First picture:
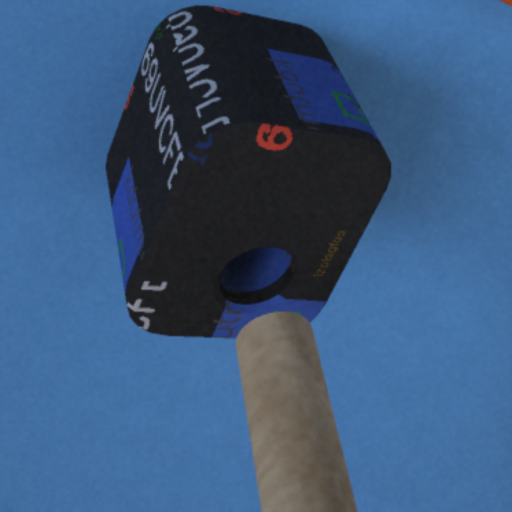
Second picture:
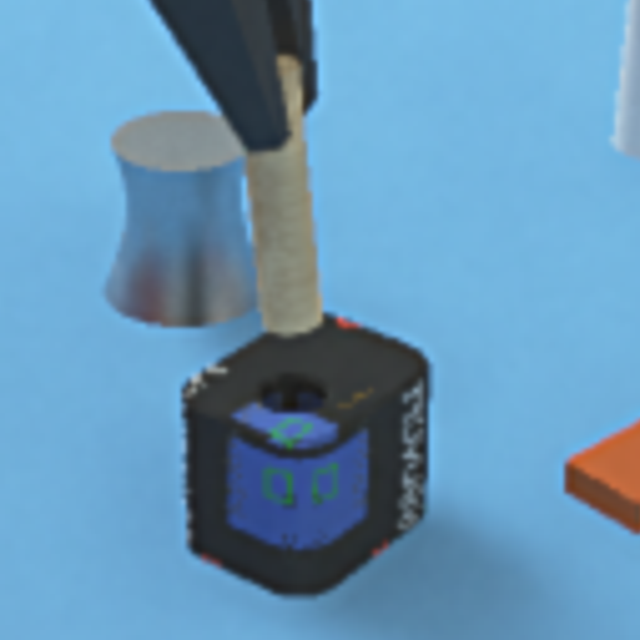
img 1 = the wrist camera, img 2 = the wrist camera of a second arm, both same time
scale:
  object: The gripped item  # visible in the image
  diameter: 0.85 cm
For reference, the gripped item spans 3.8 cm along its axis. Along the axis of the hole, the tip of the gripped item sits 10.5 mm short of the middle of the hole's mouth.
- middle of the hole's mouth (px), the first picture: (258, 280)
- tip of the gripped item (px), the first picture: (274, 338)
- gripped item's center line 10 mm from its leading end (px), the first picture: (291, 421)
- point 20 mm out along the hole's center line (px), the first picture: (305, 428)
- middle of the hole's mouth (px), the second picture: (292, 393)
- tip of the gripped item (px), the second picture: (292, 319)
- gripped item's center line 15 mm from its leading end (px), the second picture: (282, 222)
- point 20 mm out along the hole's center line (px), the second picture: (292, 268)
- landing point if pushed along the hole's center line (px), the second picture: (292, 383)
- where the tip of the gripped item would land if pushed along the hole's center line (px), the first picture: (251, 267)

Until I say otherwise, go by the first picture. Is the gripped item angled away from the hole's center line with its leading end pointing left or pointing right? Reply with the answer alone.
right

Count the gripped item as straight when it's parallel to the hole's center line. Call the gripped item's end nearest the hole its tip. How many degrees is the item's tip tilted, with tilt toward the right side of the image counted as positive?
5°

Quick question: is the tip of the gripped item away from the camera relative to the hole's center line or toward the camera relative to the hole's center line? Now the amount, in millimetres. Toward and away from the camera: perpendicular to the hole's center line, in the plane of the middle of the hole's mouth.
2.6 mm toward

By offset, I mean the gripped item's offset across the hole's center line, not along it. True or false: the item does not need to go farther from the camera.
False

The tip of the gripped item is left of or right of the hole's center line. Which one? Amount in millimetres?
0.3 mm left
